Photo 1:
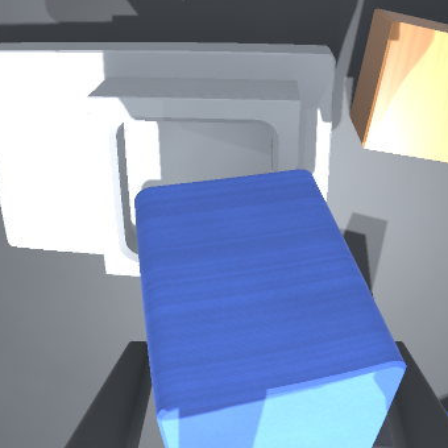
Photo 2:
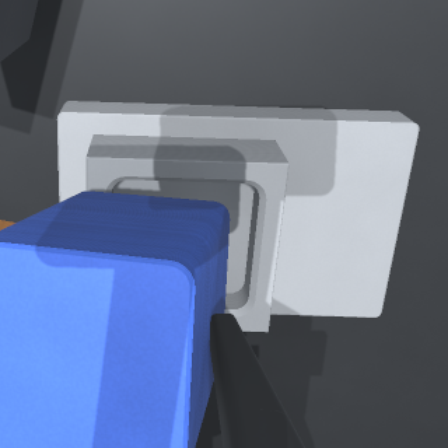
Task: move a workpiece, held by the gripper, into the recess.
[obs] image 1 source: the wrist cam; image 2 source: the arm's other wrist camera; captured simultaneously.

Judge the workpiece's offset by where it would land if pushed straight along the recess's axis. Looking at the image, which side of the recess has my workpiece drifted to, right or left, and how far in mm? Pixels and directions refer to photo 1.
Right, 12.6 mm
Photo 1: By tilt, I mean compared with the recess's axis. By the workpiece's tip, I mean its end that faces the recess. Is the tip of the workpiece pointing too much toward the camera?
Yes
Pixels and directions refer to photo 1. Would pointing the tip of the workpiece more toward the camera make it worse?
Yes
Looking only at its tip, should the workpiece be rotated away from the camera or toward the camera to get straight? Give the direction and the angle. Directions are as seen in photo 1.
Away from the camera, 11°
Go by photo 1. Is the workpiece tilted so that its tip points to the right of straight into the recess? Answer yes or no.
no
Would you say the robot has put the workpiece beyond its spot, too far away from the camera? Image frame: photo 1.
Yes
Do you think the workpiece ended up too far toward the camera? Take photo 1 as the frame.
No
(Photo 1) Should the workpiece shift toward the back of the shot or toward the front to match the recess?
Toward the front
